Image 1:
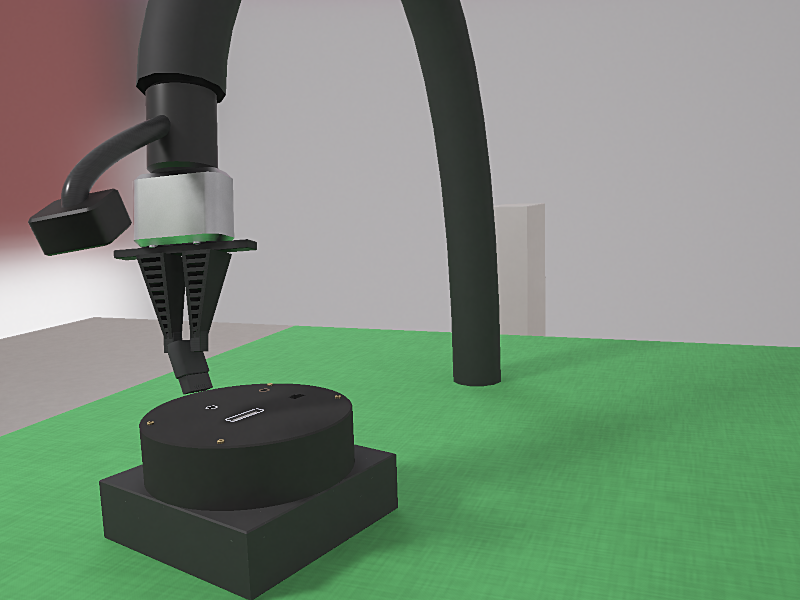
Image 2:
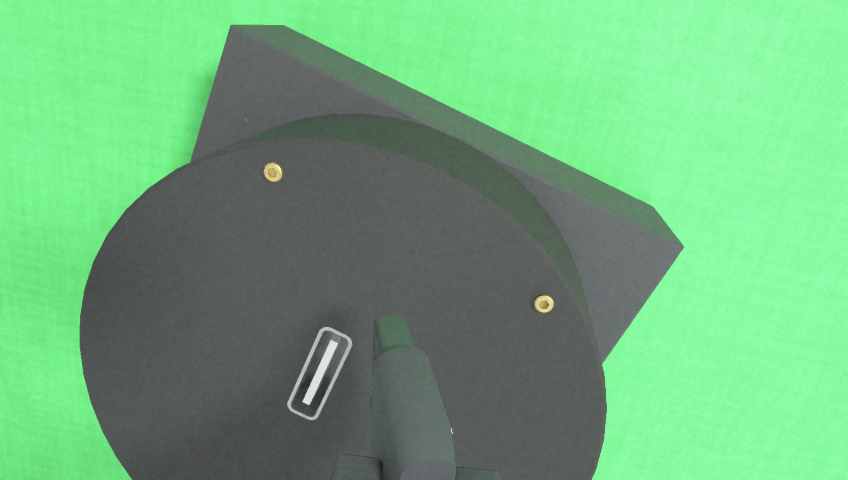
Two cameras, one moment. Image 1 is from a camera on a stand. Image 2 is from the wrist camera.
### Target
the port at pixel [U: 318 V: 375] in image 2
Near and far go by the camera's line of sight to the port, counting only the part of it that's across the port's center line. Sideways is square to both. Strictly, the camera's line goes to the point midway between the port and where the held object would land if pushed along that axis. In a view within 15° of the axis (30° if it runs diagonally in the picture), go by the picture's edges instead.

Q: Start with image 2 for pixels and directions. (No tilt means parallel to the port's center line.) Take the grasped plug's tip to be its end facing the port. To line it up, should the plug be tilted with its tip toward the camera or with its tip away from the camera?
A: Tilt it 2° with its tip away from the camera.
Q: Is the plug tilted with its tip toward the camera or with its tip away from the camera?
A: It's tilted 2° with its tip toward the camera.
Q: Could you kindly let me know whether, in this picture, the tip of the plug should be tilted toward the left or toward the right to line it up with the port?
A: The tip should be tilted toward the right.
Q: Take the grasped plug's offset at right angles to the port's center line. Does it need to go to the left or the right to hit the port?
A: left
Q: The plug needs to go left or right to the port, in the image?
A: Left
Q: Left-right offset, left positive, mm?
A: -14.2 mm
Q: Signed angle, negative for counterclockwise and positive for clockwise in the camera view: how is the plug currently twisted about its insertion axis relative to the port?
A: -21°
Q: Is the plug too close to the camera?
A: Yes.
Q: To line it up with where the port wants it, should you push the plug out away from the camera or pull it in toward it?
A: Push out
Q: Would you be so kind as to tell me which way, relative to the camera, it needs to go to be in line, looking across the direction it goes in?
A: Away from the camera
